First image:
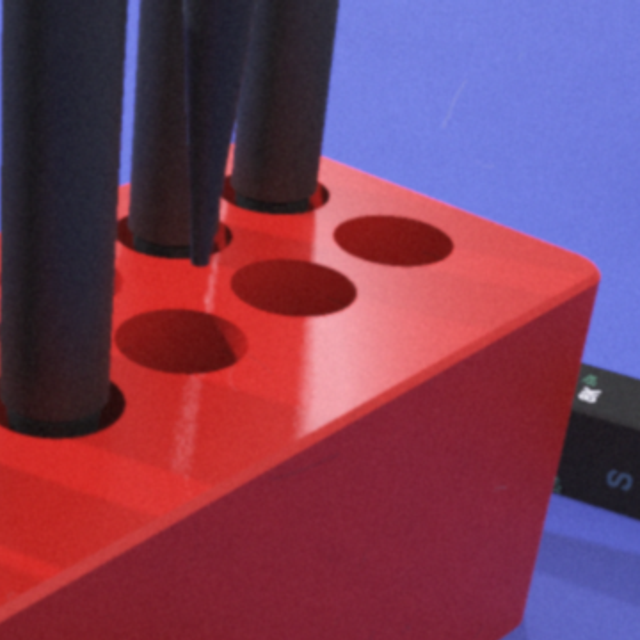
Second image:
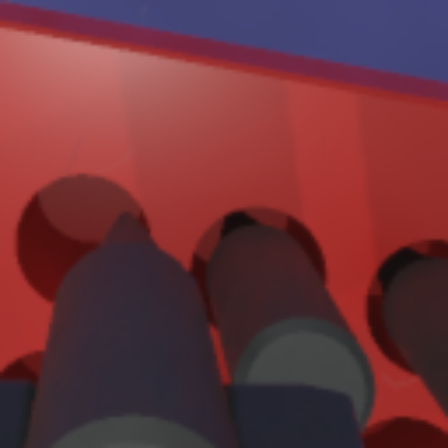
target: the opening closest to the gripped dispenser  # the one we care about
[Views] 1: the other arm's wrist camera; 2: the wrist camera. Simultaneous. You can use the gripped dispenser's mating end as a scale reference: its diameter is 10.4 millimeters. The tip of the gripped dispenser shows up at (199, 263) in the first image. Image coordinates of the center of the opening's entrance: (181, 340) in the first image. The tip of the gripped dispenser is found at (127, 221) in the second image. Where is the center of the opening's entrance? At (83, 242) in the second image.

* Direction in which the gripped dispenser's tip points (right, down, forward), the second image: [0.02, 0.07, 1.00]
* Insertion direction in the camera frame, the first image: [-0.02, 0.84, 0.53]
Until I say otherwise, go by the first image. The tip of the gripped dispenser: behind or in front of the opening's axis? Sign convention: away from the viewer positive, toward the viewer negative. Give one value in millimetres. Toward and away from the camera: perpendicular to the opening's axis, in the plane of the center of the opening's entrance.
-6.7
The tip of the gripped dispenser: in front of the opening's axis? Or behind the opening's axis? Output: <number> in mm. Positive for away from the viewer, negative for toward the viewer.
-6.7
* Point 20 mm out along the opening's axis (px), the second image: (77, 276)
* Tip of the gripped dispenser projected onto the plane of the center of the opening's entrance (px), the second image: (127, 202)
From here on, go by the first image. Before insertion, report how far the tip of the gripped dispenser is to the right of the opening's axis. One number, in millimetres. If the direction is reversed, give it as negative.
1.4
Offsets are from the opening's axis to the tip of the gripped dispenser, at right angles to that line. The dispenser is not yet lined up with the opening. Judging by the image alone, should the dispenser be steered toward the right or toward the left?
Toward the left
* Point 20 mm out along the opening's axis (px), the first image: (193, 180)
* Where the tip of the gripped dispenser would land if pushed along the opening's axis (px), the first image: (191, 370)
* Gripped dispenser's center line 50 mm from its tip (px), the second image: (129, 327)
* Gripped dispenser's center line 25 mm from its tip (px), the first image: (217, 38)
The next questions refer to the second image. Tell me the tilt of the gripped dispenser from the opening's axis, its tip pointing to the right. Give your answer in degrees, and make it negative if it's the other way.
-0.2
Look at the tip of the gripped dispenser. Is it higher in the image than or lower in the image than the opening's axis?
Higher
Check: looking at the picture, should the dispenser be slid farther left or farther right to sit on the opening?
Farther left
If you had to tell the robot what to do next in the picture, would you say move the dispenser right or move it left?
I'd say move it left.
